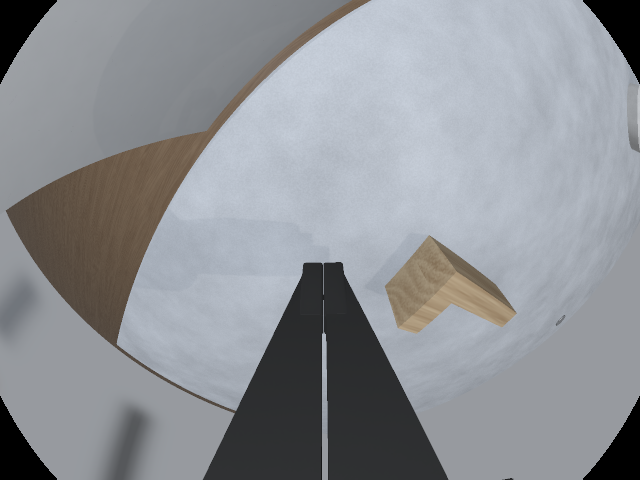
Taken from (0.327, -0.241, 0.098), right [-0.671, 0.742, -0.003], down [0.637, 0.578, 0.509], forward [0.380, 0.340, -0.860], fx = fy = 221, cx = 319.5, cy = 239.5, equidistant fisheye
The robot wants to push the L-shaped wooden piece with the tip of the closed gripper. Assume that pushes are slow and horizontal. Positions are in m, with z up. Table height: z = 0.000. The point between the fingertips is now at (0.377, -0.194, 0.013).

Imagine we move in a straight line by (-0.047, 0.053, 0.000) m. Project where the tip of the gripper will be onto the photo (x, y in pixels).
(450, 269)

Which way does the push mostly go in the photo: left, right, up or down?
right

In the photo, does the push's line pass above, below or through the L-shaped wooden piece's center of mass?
Above it

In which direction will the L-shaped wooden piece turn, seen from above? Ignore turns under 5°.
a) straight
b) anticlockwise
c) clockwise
c
